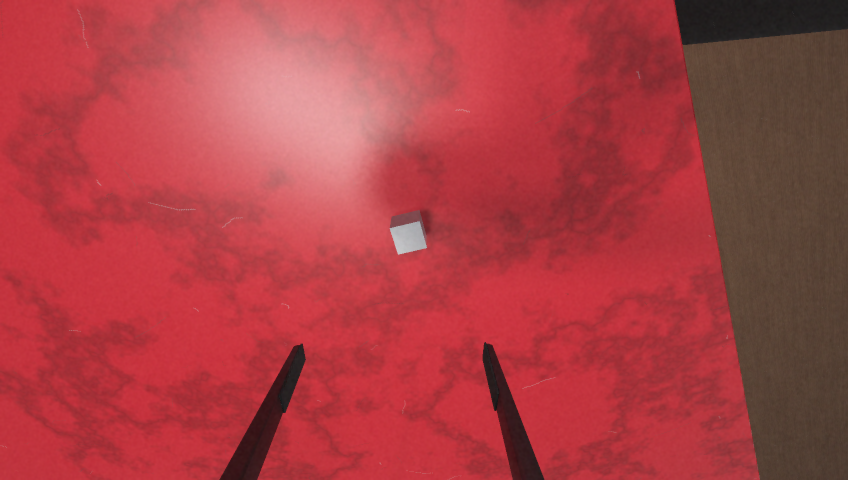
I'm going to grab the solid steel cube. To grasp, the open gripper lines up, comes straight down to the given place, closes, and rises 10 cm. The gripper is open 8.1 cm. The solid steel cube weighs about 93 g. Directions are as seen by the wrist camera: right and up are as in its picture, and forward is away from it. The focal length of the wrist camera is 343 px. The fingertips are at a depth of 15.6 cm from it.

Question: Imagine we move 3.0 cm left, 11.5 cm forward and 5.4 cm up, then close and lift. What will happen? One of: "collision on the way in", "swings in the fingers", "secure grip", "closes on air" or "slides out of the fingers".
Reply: collision on the way in

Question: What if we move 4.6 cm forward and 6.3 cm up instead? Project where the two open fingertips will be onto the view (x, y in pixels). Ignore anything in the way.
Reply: (331, 218) and (469, 219)

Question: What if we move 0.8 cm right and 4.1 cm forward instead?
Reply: (343, 328) and (485, 327)

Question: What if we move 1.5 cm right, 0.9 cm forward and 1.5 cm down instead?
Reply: (341, 376) and (510, 375)

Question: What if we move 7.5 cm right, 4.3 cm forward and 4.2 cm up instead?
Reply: (460, 255) and (599, 255)

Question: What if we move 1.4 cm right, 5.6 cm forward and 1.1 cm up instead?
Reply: (359, 304) and (490, 304)

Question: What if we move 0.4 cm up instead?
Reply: (304, 342) and (483, 340)

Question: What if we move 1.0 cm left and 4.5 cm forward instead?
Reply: (313, 326) and (452, 325)

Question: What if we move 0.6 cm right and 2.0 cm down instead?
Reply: (316, 394) and (495, 393)
